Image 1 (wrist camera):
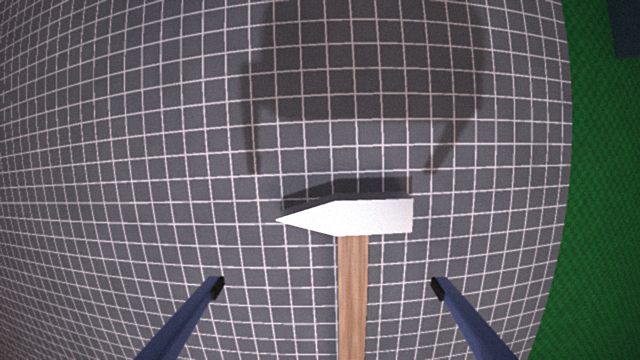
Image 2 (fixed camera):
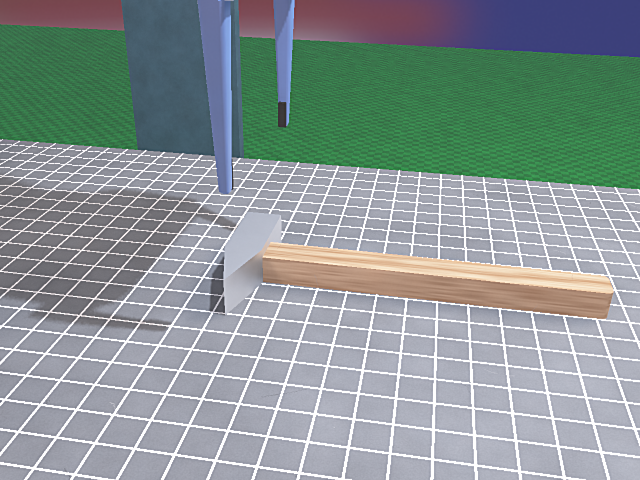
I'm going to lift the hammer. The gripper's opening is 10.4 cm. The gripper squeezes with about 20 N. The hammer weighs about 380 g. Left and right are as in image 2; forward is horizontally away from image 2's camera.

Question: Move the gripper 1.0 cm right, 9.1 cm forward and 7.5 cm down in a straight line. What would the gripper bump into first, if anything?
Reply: The hammer
